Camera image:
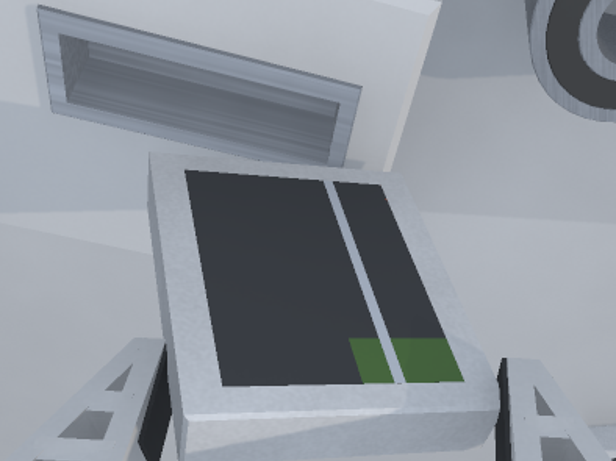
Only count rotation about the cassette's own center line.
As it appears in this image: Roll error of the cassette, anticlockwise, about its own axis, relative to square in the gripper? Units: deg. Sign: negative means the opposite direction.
-14.3
